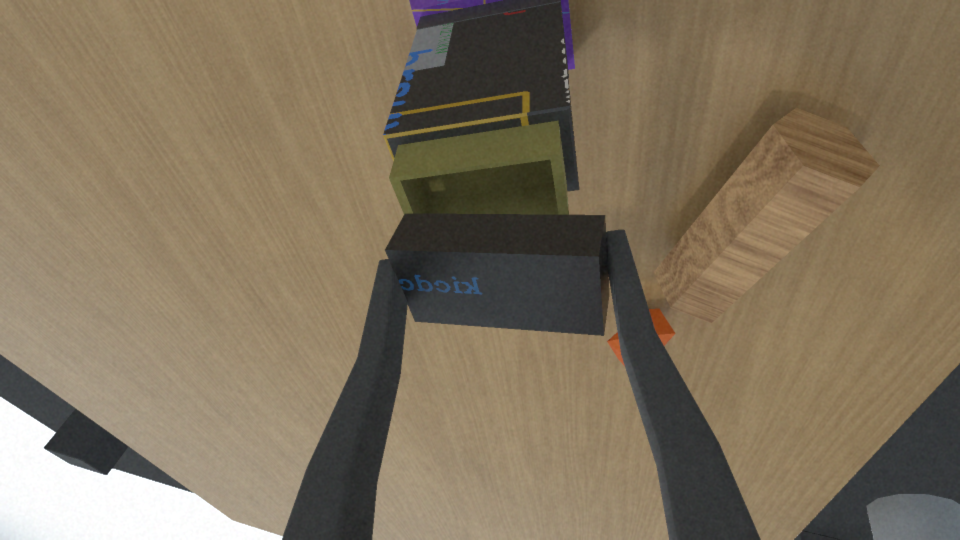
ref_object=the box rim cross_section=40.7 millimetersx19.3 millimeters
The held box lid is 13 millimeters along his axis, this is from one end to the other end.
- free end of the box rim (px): (481, 198)
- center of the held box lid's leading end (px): (508, 253)
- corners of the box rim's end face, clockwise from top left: (388, 178), (560, 153), (569, 217), (413, 236)
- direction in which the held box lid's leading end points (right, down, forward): [0.25, -0.70, 0.67]
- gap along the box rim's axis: 15 mm
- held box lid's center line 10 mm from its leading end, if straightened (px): (506, 285)
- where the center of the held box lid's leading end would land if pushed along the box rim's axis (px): (509, 211)
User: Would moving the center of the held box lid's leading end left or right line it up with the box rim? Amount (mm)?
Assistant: left, 7 mm
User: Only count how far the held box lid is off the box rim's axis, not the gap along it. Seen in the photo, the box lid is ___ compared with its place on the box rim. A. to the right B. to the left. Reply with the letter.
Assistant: A
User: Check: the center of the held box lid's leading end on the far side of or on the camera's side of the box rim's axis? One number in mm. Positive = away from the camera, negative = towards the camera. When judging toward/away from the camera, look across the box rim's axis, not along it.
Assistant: +3
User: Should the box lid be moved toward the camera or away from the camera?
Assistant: toward the camera
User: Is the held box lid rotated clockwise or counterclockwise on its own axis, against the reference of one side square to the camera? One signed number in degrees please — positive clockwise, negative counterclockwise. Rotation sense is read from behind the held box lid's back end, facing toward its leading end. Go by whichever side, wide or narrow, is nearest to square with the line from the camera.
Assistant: -22
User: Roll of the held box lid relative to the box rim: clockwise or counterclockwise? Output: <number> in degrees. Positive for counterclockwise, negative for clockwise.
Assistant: -1
